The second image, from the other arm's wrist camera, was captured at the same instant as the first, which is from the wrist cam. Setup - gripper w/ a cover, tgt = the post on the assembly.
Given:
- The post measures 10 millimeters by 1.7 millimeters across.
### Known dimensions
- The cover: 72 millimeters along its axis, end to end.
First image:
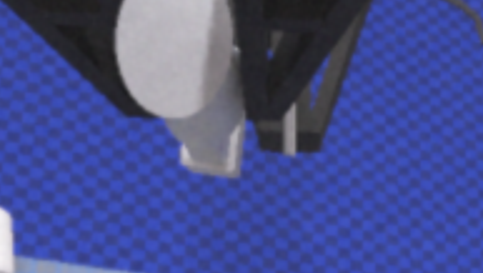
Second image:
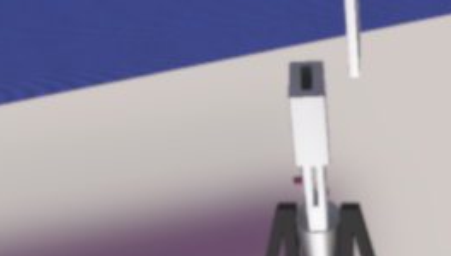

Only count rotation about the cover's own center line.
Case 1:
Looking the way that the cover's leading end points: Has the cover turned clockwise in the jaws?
yes

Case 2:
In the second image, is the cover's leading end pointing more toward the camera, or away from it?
toward

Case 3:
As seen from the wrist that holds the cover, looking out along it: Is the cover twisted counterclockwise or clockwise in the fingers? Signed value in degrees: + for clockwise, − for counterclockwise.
6.1

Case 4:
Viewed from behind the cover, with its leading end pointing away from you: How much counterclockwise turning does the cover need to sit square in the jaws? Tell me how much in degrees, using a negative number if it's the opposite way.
6.1

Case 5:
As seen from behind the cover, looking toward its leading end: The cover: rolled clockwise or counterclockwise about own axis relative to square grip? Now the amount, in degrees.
6.1° clockwise
